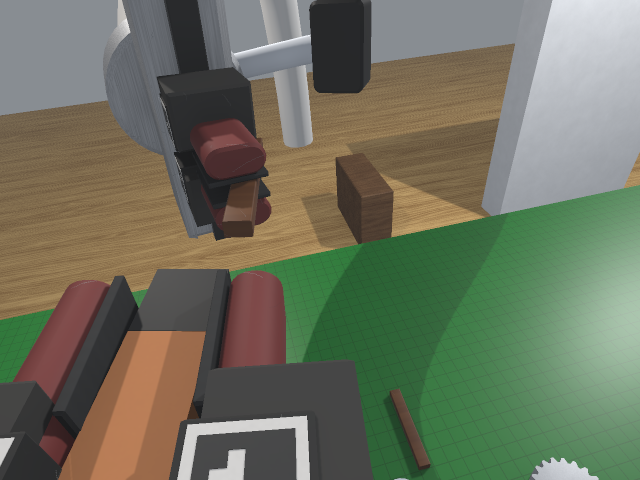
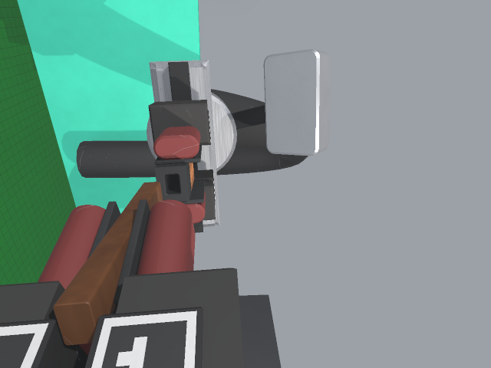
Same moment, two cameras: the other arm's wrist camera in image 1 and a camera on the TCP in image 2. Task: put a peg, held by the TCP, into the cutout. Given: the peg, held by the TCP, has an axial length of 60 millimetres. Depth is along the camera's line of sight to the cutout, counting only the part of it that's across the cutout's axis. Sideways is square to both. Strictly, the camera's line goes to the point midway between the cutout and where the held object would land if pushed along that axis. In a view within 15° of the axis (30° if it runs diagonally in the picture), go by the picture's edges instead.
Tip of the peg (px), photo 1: [237, 229]
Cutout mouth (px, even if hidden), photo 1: [199, 289]
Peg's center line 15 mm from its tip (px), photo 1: [242, 202]
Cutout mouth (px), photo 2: [172, 184]
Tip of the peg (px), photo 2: [153, 193]
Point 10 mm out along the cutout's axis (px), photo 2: [169, 190]
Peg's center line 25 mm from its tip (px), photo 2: [133, 226]
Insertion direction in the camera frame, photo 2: [-0.11, -0.25, 0.96]
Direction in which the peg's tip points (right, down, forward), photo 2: [-0.07, -0.33, 0.94]
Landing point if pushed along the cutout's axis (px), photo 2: [164, 176]
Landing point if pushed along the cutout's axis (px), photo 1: [218, 298]
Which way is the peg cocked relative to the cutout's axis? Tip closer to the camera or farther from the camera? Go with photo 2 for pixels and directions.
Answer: Closer
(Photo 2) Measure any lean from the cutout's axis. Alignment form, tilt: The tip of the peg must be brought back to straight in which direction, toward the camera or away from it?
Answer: The tip must be brought back 5° away from the camera.
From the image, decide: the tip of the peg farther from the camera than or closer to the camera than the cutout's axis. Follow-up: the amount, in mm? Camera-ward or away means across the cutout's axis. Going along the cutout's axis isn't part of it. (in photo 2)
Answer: 1.7 mm closer
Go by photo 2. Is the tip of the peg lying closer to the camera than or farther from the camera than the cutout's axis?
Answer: Closer
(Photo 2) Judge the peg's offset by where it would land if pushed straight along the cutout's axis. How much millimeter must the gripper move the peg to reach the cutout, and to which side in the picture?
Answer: 4.6 mm to the right
